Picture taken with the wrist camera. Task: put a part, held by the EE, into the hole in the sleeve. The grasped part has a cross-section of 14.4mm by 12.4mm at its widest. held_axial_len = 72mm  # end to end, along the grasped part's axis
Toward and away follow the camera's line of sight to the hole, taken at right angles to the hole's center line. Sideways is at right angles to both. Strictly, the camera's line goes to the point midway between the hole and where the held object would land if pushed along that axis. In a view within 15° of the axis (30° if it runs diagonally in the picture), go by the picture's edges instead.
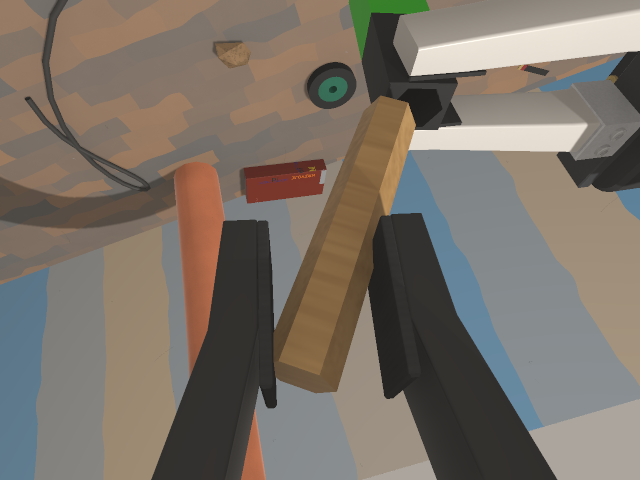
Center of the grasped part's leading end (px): (389, 118)
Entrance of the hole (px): (415, 108)
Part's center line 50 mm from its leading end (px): (334, 274)
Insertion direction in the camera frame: [-0.09, -0.85, 0.52]
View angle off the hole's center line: 45 deg
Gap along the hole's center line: 5 mm
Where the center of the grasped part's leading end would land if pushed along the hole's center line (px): (386, 105)

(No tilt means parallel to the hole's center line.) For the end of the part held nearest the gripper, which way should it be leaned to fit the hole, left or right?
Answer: right

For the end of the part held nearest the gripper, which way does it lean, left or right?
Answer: left

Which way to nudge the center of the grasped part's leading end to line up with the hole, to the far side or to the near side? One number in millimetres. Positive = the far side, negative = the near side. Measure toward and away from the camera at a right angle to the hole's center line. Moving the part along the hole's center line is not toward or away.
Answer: +5

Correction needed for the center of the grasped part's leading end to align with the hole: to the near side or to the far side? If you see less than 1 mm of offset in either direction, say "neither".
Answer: Far side

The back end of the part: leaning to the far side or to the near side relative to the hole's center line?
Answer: Near side
